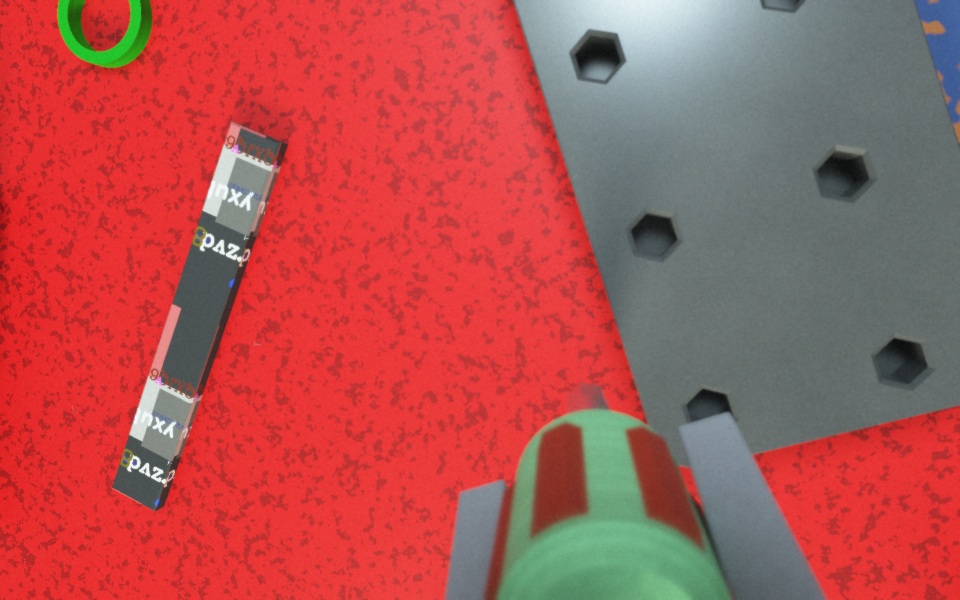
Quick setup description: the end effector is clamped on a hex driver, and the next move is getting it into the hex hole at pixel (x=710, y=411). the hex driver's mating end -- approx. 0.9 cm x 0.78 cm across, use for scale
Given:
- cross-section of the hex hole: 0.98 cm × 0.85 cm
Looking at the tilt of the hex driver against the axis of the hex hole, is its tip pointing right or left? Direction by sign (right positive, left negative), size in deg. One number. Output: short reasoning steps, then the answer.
Tip at (587, 400)
50 mm back along its center line: (599, 509)
If it were straight, that would be at (565, 479)
The difference has a component of 34.7 px right
At about 7.02 px/mm, that's 34.7 / 7.02 = 4.9 mm
Its back end leans asin(4.9 / 50) = 6° that way, so its tip points left
Answer: -6

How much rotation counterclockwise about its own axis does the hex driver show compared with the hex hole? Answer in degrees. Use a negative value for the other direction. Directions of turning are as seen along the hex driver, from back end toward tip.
2

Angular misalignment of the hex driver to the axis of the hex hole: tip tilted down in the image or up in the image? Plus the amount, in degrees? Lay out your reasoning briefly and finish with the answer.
Tip at (587, 400)
50 mm back along its center line: (599, 509)
If it were straight, that would be at (565, 479)
The difference has a component of 28.6 px down in the image
At about 6.73 px/mm, that's 28.6 / 6.73 = 4.2 mm
Its back end leans asin(4.2 / 50) = 5° that way, so its tip points up in the image
Answer: up, 5°

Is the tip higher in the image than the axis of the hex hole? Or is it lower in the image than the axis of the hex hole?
higher
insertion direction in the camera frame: [0.21, -0.09, 0.97]
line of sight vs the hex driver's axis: 18°
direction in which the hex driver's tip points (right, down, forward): [0.12, -0.17, 0.98]
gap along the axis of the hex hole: 2.0 mm
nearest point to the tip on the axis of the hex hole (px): (711, 414)
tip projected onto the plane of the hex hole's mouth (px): (587, 397)
